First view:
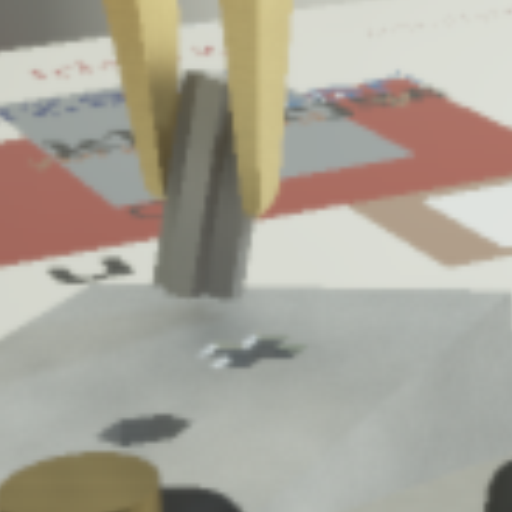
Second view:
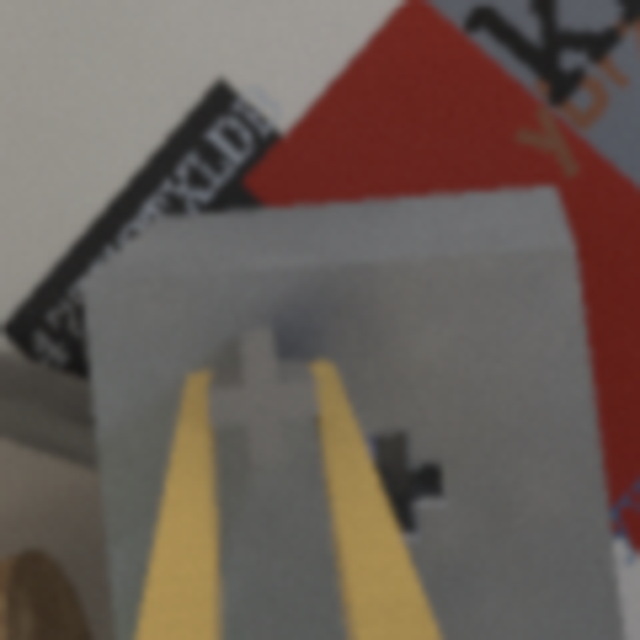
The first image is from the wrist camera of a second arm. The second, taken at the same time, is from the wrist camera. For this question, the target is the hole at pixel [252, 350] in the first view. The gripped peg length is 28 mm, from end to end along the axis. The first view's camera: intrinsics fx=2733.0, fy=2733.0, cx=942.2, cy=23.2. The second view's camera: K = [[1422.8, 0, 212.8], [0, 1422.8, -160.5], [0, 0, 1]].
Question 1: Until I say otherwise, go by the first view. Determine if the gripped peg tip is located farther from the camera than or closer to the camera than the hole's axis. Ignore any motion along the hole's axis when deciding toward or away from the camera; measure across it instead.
Farther

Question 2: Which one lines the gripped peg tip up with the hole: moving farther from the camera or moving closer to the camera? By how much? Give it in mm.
Closer, 18.6 mm

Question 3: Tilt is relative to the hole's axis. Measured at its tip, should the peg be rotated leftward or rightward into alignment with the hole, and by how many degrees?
Rightward, 14°

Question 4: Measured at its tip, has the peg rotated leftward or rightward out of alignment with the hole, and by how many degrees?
Leftward, 14°

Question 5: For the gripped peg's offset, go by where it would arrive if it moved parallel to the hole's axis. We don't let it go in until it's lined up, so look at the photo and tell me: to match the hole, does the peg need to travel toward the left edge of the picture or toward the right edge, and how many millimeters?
Toward the right edge, 5.9 mm

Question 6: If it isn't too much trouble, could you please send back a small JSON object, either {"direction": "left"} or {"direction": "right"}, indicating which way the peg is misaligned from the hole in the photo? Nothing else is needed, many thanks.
{"direction": "left"}

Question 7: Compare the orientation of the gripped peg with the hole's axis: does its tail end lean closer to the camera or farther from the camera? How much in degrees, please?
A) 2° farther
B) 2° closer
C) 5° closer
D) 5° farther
D

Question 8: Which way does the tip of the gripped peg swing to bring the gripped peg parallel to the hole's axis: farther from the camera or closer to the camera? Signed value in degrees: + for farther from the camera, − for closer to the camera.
5

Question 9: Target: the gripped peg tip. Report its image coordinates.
(197, 291)

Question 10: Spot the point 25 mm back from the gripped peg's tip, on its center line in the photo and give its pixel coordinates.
(226, 98)

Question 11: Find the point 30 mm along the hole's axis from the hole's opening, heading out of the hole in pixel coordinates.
(228, 110)

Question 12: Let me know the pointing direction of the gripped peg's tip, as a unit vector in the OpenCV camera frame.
[-0.16, 0.99, 0.05]

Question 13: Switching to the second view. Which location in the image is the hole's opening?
(393, 485)

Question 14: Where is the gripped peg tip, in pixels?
(260, 378)

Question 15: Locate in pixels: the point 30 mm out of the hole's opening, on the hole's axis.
(375, 602)

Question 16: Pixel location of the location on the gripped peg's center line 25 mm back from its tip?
(262, 400)

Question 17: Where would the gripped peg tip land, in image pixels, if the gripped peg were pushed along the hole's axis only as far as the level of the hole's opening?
(264, 370)

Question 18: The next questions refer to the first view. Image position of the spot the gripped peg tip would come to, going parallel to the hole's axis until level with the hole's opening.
(199, 313)
